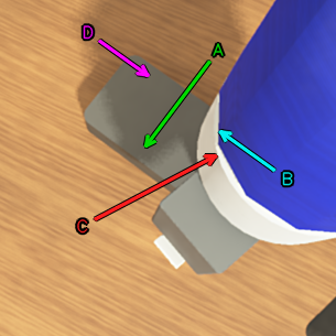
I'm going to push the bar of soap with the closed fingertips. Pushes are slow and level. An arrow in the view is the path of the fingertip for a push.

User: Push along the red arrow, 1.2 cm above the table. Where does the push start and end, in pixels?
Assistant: From [95, 219] to [215, 156]

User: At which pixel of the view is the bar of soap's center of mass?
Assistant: [158, 127]

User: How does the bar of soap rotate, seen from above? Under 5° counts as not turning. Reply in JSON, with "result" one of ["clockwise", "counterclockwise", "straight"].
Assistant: {"result": "counterclockwise"}
